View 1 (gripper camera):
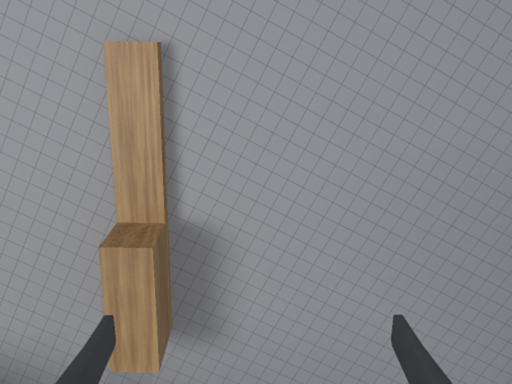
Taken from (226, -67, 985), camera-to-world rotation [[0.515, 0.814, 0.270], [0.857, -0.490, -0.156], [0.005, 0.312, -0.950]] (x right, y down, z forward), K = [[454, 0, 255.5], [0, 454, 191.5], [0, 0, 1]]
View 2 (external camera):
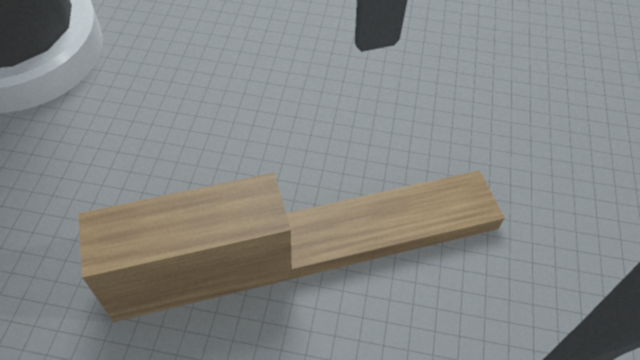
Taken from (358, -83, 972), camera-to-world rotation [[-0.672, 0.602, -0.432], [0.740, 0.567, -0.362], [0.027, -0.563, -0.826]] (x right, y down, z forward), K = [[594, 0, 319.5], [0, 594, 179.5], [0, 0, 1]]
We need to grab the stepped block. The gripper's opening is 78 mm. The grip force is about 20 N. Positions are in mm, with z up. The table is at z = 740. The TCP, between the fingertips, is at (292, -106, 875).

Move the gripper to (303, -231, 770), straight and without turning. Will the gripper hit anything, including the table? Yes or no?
Yes
